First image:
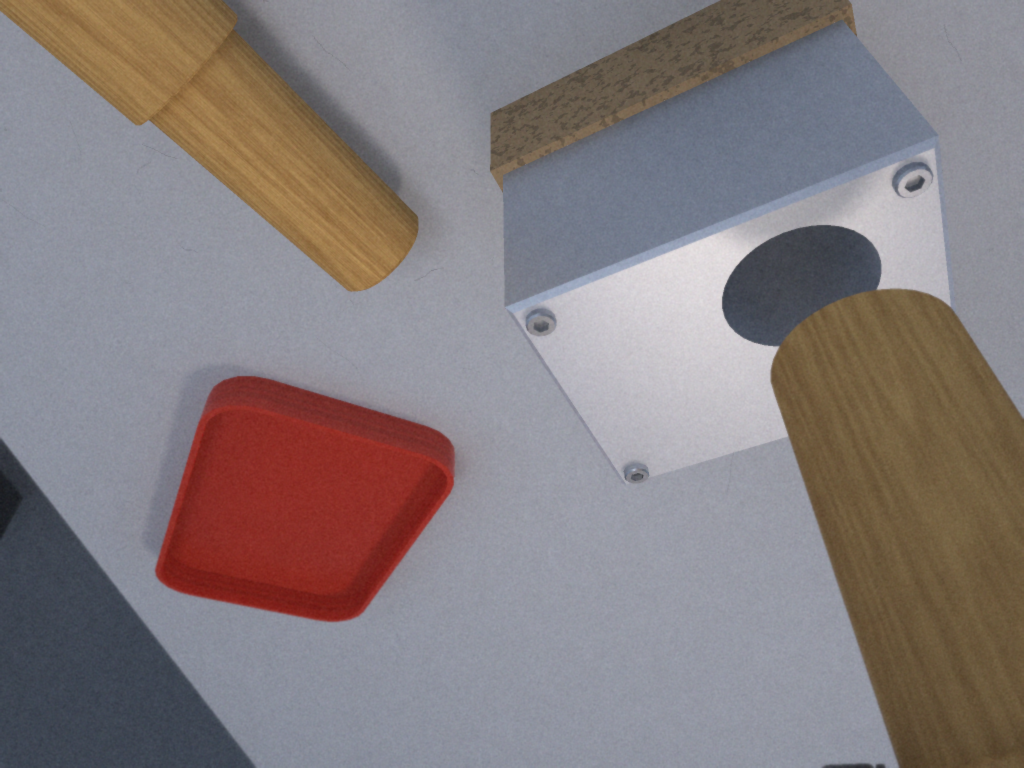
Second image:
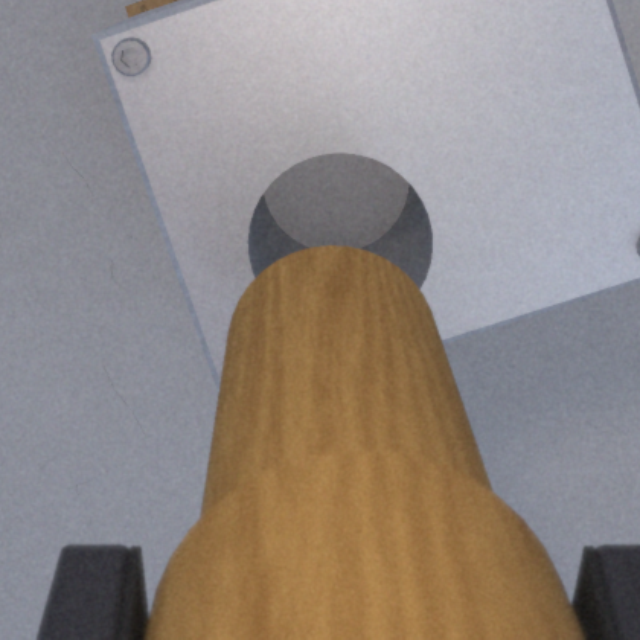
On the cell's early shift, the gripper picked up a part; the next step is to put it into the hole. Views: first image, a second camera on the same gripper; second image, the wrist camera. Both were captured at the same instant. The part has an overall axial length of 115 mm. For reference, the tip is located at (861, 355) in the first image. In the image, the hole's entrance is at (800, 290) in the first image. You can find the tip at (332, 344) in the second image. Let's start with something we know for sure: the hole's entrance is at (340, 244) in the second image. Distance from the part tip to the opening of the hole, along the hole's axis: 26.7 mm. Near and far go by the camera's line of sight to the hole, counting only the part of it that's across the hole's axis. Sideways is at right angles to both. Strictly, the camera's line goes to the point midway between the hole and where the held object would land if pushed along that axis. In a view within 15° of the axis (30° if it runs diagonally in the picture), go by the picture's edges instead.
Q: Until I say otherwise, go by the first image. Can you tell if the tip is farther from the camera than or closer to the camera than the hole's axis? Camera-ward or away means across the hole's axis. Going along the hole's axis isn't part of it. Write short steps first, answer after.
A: The first image: tip at (861, 355), hole at (800, 290)
The second image: tip at (332, 344), hole at (340, 244)
Let g be the gap along the axis, d the offset away from the first image's camera, and s the offset to the right in the first image
s ≈ 4.6 mm
In the first image it looks 14.0 mm out along the axis: 0.69 g + 0.72 d - 0.01 s = 14.0
In the second image it looks 14.1 mm out along the axis: 0.26 g - 0.9 d + 0.34 s = 14.1
Solving: g = 26.8 mm, d = -6.2 mm
=> closer

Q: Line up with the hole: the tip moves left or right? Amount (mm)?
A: 4.6 mm left

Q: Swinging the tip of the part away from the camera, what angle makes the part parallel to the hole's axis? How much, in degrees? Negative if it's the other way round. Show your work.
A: If it were straight, the part would be seen about 50° from end-on
It's seen about 48° from end-on
Its back end leans 50 - 48 = 2° closer to the camera, so its tip points farther from the camera
=> -2
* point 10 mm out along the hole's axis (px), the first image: (815, 323)
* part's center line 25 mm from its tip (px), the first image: (916, 472)
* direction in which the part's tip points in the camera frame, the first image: [0.01, -0.70, 0.71]
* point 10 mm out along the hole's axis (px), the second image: (341, 261)
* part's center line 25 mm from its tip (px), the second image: (339, 421)
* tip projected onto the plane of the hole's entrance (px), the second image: (330, 287)
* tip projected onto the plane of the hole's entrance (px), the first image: (814, 259)

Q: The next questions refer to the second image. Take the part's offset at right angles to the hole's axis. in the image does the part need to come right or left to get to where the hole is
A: right

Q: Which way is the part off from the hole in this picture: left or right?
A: left

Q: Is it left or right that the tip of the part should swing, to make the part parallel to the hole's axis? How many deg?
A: 1° right

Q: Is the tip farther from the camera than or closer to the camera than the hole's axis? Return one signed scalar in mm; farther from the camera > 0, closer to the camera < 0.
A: 7.3

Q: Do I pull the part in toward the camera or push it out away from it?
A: Pull it in toward the camera, 7.3 mm.
